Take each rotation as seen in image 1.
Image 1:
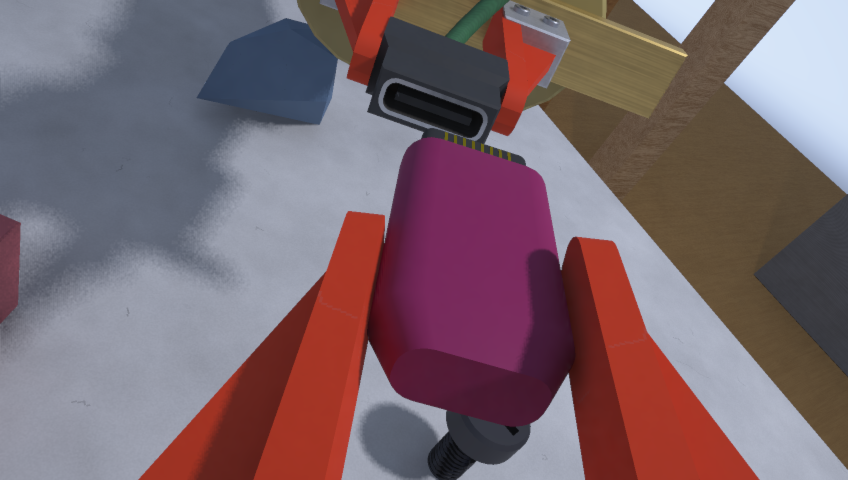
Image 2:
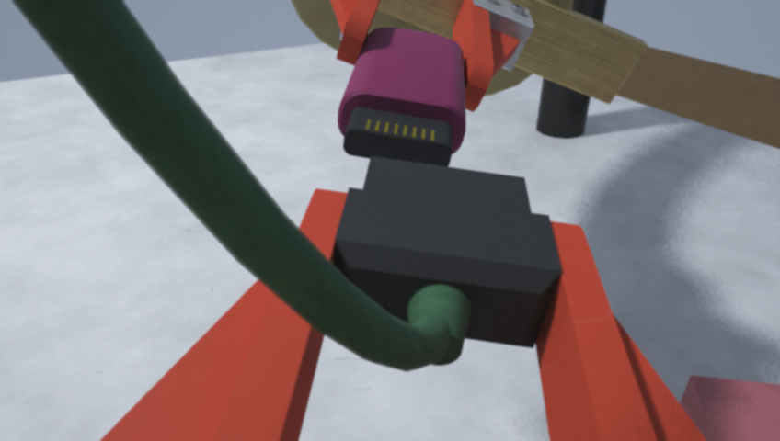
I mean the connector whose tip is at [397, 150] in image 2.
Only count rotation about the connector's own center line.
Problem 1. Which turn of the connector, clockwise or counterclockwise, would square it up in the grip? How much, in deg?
counterclockwise, 12°
